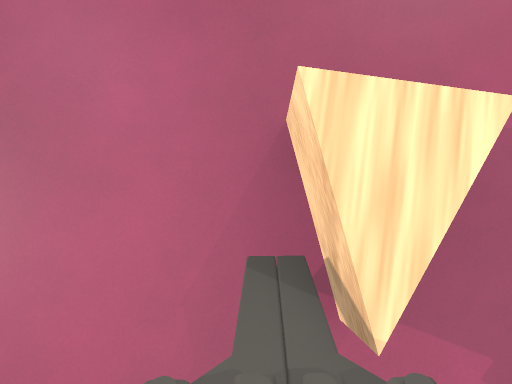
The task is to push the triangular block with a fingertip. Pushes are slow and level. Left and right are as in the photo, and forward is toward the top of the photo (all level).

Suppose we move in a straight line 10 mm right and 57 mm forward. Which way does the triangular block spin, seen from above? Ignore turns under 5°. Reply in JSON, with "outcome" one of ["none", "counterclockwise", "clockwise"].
{"outcome": "clockwise"}

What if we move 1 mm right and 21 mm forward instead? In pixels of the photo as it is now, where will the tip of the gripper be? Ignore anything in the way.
(280, 195)

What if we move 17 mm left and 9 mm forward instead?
(213, 239)

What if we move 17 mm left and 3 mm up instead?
(212, 272)

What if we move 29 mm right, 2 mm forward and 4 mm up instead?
(385, 266)

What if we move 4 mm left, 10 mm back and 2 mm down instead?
(261, 308)

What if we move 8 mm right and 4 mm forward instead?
(304, 257)
